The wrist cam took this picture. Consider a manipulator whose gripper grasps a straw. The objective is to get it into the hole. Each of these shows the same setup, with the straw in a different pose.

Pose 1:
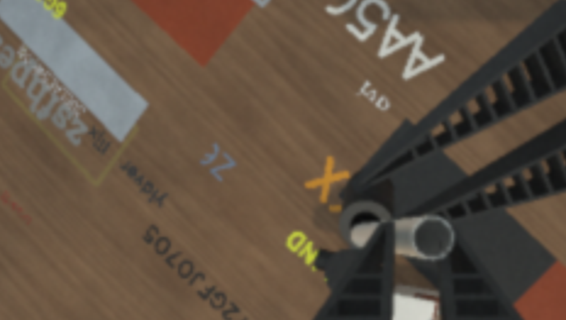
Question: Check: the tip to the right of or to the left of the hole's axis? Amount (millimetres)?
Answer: Left, 1 mm
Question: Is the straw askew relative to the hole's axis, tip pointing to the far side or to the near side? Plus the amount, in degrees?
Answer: Far side, 28°
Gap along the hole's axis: 26 mm

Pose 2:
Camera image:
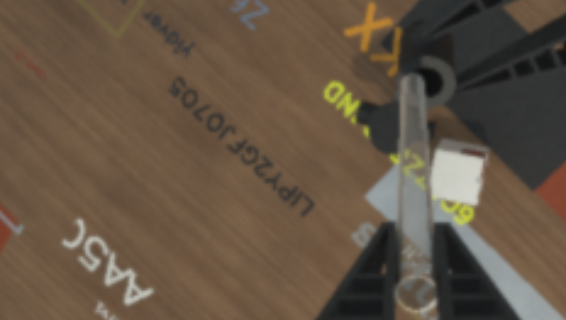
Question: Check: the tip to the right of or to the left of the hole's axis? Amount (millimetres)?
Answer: Left, 5 mm
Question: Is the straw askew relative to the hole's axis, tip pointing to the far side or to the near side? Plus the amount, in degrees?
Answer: Far side, 12°
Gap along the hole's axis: 7 mm

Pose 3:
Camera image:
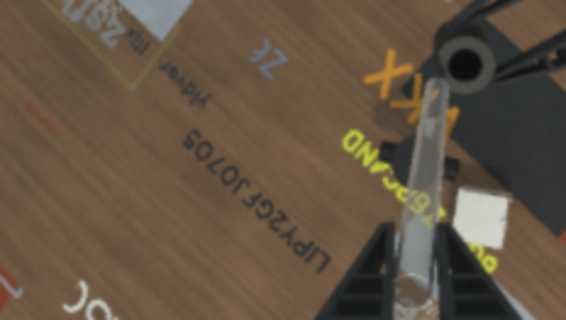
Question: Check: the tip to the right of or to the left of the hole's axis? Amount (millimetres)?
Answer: Left, 12 mm
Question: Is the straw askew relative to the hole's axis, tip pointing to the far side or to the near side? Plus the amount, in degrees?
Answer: Far side, 1°
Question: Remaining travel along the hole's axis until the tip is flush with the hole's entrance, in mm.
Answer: Hard to tell from this far: roughly 0 to 17 mm. A closer look would settle it.

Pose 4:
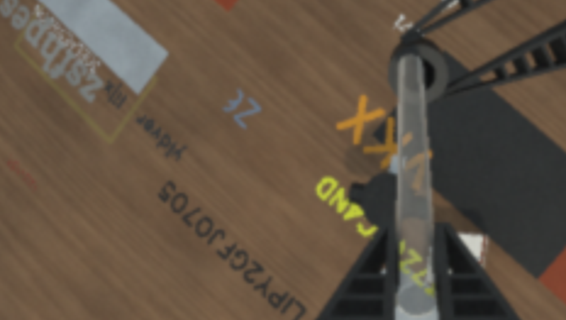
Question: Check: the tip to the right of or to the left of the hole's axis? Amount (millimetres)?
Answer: Left, 3 mm
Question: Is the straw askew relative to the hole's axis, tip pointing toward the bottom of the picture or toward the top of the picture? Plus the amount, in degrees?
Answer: Up, 11°
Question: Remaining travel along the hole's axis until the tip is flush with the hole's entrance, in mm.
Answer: Hard to tell when looking along the axis: roughly 0 to 13 mm. A look from the side would settle it.

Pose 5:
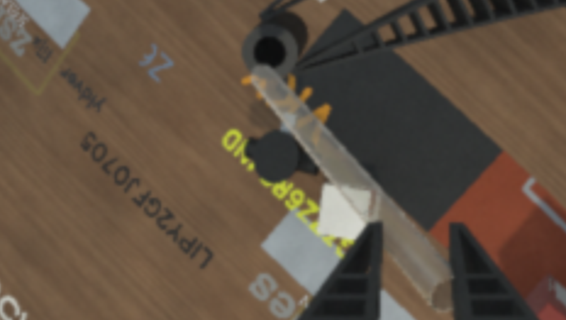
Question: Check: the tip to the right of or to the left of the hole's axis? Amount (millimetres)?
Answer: Right, 2 mm
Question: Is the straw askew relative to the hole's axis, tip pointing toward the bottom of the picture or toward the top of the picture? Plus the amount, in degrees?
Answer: Up, 5°
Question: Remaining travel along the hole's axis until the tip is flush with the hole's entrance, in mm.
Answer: Hard to tell from this far: roughly 7 to 39 mm. A closer look would settle it.

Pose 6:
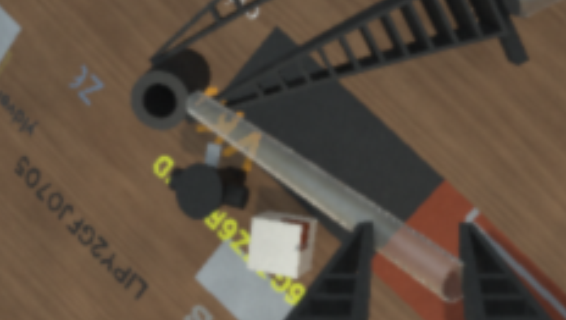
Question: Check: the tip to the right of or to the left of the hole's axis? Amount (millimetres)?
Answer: Right, 15 mm
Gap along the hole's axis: 4 mm

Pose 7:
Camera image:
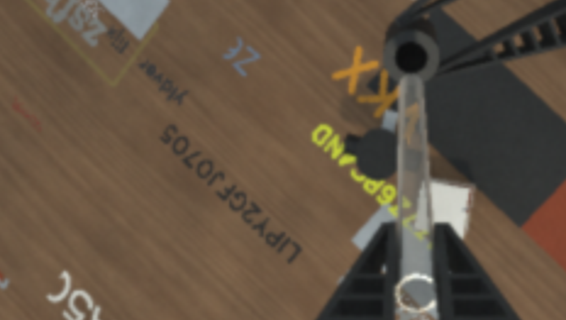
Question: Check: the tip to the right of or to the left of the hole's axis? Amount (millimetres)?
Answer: 0 mm
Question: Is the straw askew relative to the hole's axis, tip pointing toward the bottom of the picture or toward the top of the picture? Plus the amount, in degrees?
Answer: 0°
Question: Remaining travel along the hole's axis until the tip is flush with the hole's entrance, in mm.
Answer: Hard to tell when looking along the axis: roughly 1 to 34 mm. A look from the side would settle it.

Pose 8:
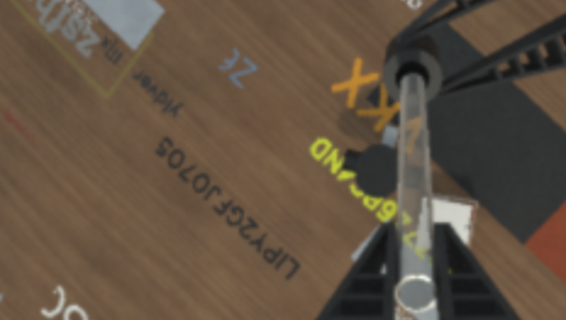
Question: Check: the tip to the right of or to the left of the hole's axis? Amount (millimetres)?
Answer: 0 mm
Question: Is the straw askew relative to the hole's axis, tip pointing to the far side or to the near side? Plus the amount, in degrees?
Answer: 0°
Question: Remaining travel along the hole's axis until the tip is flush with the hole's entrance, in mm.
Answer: Hard to tell from this far: roughly 0 to 18 mm. A closer look would settle it.
